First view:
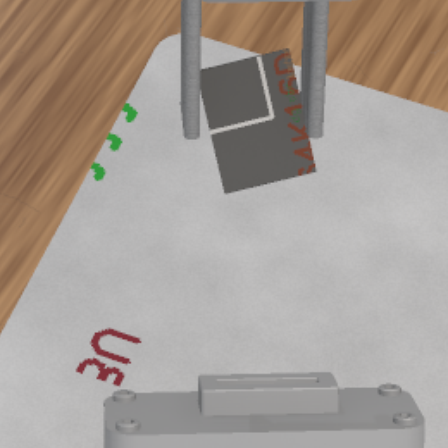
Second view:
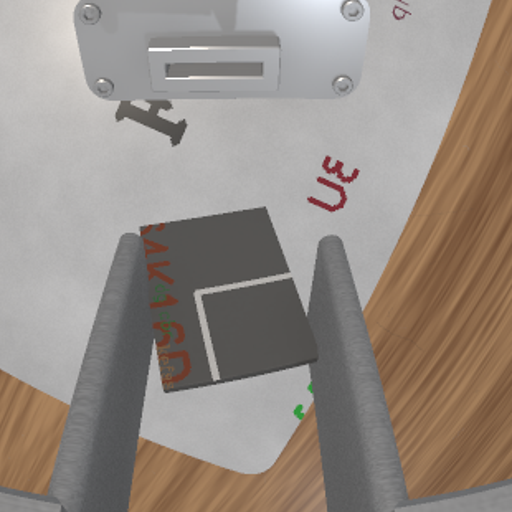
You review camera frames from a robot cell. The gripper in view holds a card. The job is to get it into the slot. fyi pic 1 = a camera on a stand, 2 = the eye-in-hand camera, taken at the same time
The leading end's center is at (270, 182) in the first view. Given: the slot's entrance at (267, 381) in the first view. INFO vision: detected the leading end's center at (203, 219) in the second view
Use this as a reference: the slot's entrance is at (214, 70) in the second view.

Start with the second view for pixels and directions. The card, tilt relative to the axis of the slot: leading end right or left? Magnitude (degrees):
Left, 13 degrees
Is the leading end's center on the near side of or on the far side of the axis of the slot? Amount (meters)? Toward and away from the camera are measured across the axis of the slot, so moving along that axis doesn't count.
Far side, 0.0008 m
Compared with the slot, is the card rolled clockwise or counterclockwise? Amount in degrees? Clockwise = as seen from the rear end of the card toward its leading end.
Clockwise, 1 degree
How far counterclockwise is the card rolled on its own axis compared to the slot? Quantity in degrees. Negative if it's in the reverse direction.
-1
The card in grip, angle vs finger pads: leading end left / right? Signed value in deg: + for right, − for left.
-13
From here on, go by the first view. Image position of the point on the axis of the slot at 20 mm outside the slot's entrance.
(268, 307)
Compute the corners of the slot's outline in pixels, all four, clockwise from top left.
(217, 379), (316, 377), (318, 382), (218, 384)
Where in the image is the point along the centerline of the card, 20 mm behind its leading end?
(253, 106)
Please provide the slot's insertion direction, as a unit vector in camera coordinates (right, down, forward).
[0.00, 0.95, 0.30]
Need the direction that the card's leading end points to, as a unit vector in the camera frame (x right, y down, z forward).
[0.23, 0.93, 0.30]
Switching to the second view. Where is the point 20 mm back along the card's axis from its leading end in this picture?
(226, 310)
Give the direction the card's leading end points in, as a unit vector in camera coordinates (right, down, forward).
[-0.22, -0.66, 0.72]
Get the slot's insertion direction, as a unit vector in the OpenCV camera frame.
[0.01, -0.67, 0.74]
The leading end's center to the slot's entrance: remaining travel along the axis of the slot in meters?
0.0528 m
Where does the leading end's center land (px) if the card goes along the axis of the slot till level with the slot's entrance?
(213, 72)
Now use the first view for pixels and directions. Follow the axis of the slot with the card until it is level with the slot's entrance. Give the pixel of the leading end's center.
(268, 380)
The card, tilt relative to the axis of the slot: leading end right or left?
Right
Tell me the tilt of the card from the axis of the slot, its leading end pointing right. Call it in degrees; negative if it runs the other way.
13
